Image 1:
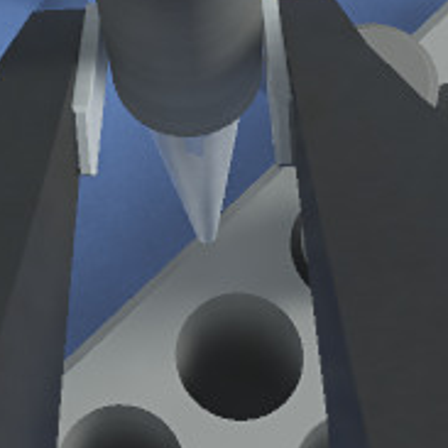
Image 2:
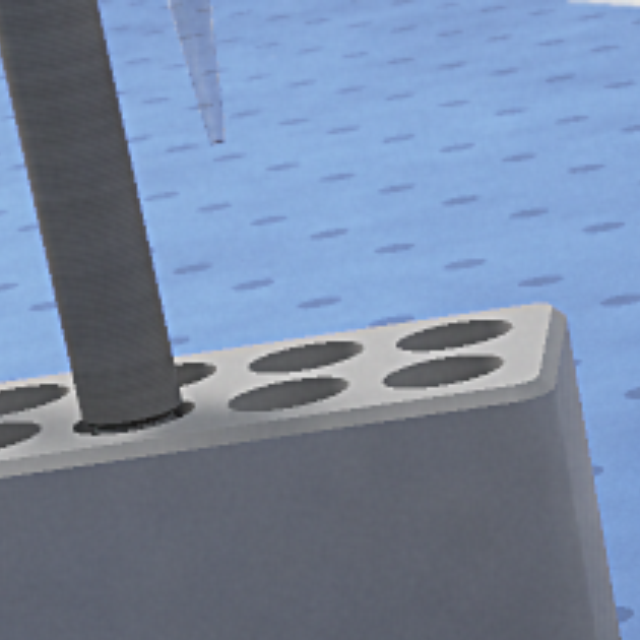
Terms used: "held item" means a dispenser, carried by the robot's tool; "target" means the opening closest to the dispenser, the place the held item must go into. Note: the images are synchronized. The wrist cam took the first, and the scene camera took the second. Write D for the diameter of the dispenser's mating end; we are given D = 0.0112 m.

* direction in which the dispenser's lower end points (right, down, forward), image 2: [0.15, 0.93, 0.34]
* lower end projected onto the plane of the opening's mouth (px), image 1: (216, 314)
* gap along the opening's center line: 36.6 mm
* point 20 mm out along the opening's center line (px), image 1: (236, 317)
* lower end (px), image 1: (206, 234)
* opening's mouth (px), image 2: (288, 394)
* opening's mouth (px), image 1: (239, 355)
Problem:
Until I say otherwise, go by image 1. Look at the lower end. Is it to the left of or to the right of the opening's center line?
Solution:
left
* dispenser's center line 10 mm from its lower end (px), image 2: (202, 67)
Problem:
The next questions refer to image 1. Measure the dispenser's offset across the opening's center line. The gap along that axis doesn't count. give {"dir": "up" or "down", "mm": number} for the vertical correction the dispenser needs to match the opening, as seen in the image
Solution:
{"dir": "down", "mm": 5.6}
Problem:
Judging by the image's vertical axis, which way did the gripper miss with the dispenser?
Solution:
Up
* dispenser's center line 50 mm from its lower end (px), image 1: (188, 76)
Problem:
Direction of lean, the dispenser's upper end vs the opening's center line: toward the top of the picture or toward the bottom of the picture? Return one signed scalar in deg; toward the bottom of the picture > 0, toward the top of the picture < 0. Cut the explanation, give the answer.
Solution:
0
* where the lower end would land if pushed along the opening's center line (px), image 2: (271, 406)
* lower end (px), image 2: (217, 142)
